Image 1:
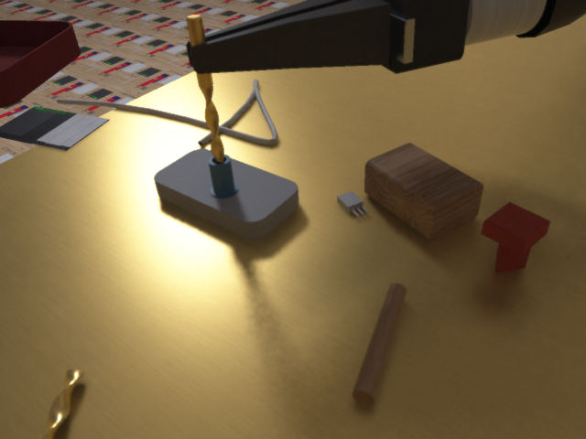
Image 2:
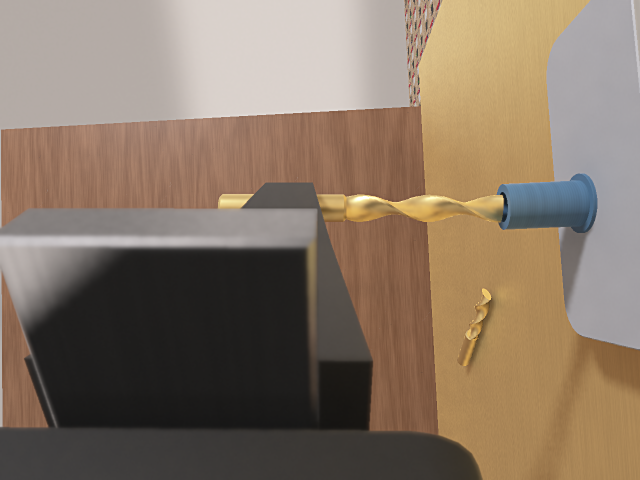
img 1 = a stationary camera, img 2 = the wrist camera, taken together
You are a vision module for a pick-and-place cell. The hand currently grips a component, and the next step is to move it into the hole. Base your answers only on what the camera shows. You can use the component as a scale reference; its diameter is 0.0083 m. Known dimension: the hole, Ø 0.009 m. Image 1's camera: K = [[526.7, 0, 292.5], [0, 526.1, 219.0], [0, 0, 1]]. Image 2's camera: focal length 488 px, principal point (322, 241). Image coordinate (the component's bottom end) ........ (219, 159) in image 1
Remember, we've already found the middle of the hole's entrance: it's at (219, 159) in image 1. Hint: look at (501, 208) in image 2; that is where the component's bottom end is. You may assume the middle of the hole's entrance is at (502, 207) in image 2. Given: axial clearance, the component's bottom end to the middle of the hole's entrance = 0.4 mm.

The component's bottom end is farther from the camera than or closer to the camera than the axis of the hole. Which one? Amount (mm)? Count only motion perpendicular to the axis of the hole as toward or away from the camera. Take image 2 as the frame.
0.4 mm farther

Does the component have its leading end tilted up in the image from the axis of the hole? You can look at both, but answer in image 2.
No

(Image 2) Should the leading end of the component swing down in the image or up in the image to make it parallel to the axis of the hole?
Up

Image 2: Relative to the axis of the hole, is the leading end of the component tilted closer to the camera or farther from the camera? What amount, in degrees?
1 deg farther
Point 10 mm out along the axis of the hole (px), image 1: (216, 145)
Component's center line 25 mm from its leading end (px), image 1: (212, 122)
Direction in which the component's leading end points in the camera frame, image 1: [0.07, 0.81, 0.58]
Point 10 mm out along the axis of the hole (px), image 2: (469, 208)
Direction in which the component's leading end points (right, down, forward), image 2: [1.00, 0.00, -0.02]
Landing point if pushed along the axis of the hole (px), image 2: (502, 208)
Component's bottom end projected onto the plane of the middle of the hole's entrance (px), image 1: (219, 160)
